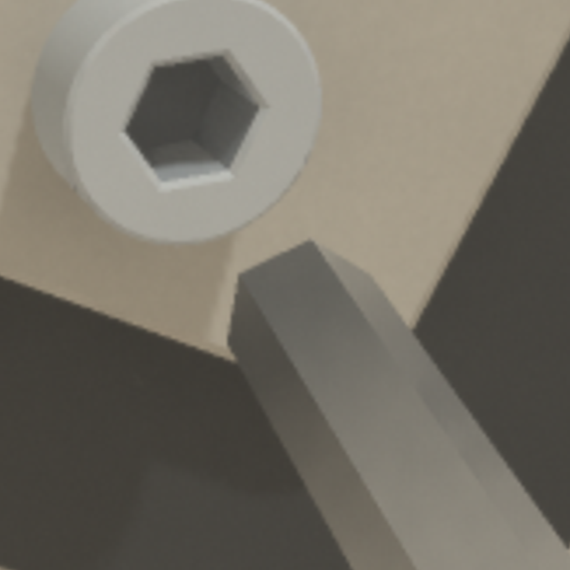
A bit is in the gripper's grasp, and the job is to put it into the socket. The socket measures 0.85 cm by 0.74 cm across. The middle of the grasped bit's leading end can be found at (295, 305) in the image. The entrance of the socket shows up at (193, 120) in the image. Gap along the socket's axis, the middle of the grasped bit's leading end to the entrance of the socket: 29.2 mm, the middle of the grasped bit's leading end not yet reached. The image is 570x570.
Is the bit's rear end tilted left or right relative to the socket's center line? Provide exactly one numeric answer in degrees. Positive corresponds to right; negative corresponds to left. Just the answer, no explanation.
-1

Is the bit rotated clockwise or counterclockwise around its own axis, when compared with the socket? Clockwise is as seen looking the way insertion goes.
Counterclockwise

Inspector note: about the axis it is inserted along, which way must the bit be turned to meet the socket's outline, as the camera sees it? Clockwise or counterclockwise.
clockwise

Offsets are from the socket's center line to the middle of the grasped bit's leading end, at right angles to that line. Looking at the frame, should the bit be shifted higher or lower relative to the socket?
Higher

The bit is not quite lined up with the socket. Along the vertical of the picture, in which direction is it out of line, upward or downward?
Downward

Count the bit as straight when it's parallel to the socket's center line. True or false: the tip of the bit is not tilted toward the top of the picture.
False
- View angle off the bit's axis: 29°
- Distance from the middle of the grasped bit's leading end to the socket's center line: 4.1 mm
